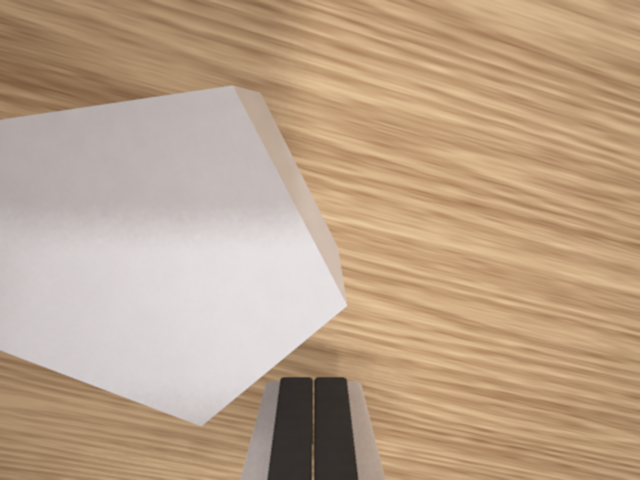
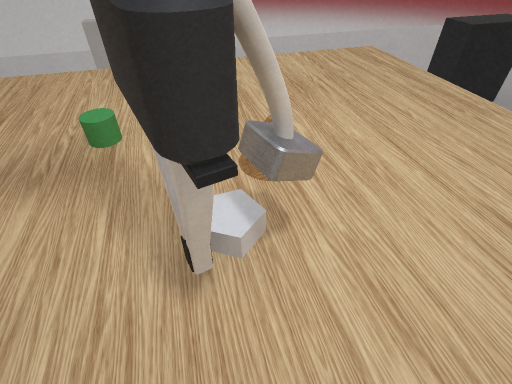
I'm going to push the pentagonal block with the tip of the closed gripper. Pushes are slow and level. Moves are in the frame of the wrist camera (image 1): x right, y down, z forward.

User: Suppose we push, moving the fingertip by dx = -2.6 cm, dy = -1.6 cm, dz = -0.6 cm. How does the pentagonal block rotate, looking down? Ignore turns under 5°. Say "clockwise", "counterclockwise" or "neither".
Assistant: clockwise
